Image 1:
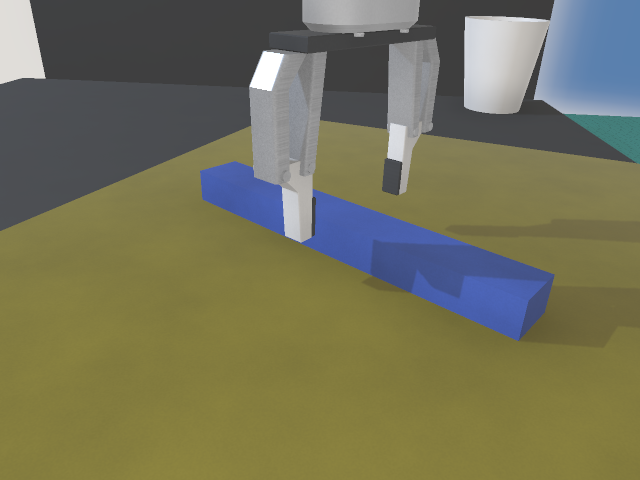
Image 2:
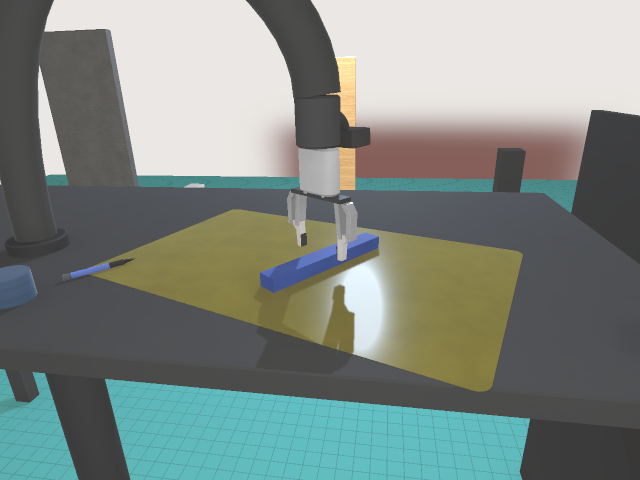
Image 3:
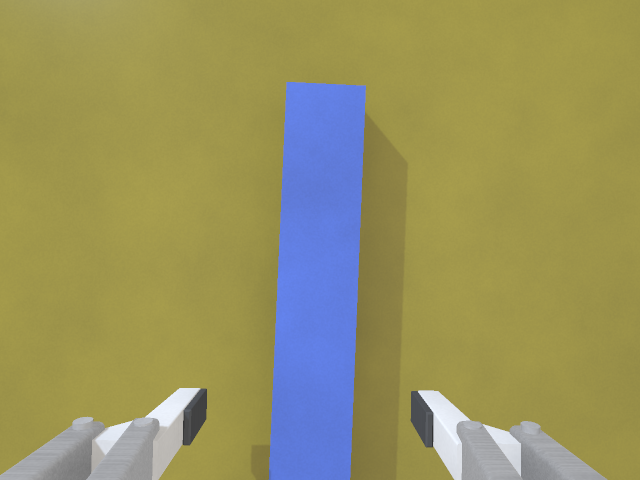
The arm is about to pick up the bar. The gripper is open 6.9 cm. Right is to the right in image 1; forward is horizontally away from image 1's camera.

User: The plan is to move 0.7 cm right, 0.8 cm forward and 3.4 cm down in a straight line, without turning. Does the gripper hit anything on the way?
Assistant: Yes.
